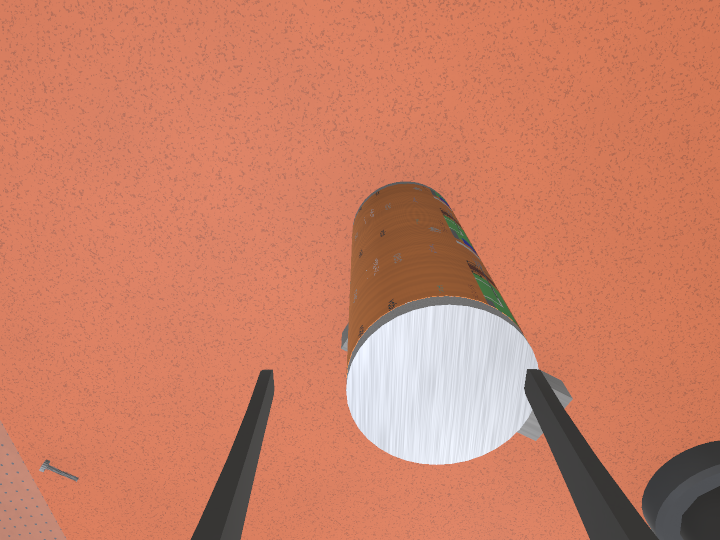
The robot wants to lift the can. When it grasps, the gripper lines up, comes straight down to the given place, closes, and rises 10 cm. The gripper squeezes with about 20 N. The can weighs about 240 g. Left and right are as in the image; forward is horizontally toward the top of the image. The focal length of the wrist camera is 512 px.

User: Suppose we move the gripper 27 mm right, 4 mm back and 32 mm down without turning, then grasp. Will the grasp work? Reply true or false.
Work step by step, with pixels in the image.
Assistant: Open fingertips: (376, 330) and (579, 330)
Their height above the table: 110 mm
Way in: a finger hits the can at (370, 384).
Answer: false

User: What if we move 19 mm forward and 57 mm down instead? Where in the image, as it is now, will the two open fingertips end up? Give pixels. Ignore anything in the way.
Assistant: (295, 235) and (482, 235)

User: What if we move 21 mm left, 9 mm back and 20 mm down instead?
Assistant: (216, 363) and (432, 363)

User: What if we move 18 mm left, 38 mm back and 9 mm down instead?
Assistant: (224, 469) and (438, 469)

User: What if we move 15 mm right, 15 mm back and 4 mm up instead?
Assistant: (332, 437) and (579, 436)

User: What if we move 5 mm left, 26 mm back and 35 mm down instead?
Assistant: (280, 382) and (470, 382)

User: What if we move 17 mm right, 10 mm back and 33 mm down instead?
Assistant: (343, 343) and (542, 342)

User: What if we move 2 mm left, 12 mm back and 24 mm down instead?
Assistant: (280, 366) and (489, 366)

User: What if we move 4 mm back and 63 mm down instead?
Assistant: (300, 288) and (473, 287)
